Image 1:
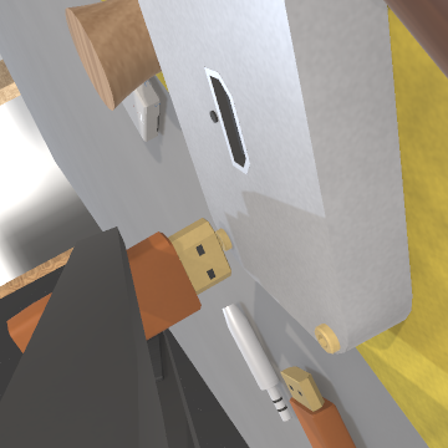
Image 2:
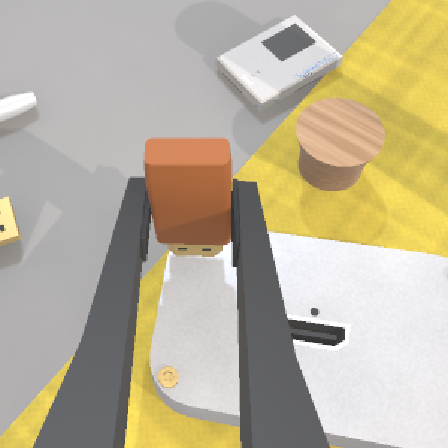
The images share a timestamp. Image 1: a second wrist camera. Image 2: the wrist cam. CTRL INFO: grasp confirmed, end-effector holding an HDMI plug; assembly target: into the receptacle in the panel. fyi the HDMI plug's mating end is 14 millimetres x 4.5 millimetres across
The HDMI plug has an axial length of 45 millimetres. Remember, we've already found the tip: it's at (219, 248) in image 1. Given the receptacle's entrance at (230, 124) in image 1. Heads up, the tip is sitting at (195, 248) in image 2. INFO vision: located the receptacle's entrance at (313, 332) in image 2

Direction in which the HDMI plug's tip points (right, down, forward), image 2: [0.15, 0.55, 0.82]
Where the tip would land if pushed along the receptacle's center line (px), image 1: (233, 240)
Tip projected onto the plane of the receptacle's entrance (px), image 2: (195, 254)
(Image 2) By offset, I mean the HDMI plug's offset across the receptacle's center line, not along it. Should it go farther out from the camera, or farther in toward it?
Farther in toward the camera, 14.4 mm.
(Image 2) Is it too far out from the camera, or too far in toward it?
Too far out from the camera, 14.4 mm.
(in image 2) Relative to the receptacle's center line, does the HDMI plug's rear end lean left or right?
Left
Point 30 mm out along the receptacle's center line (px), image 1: (54, 217)
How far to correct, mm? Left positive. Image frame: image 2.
-32.1 mm
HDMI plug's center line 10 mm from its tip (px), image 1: (177, 272)
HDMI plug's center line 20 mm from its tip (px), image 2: (191, 211)
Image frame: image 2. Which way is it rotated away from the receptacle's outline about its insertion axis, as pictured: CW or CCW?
CCW
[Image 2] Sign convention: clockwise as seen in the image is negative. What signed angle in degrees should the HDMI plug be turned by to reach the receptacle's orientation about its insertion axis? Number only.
-7
